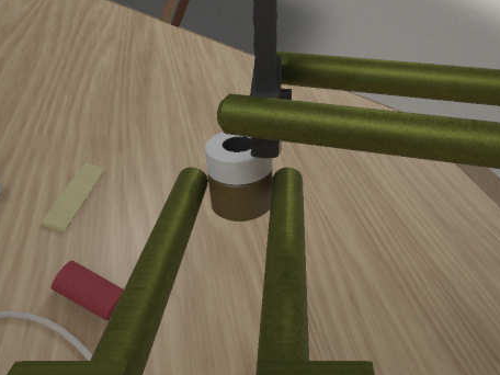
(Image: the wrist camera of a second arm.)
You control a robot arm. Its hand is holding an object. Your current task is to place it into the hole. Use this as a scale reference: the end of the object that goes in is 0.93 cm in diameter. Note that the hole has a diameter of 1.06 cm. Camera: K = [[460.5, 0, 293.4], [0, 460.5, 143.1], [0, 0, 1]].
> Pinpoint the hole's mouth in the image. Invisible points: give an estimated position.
[238, 144]
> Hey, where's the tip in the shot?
[266, 149]
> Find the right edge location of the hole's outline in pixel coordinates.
[254, 143]
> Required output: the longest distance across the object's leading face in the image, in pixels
29
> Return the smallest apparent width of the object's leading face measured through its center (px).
18
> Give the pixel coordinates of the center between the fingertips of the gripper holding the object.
[246, 87]
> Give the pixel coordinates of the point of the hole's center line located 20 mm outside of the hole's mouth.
[234, 86]
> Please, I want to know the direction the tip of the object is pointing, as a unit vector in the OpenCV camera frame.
[-0.03, 0.77, 0.64]
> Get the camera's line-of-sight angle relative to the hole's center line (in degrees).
61
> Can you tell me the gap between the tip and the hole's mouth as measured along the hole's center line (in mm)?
2
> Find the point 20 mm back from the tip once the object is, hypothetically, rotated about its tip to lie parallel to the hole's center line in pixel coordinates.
[264, 89]
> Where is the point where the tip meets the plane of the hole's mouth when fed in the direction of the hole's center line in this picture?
[266, 154]
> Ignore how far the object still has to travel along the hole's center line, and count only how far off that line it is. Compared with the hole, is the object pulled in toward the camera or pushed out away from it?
Pulled in
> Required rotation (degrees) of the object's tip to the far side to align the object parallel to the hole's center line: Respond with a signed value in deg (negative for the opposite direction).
-10
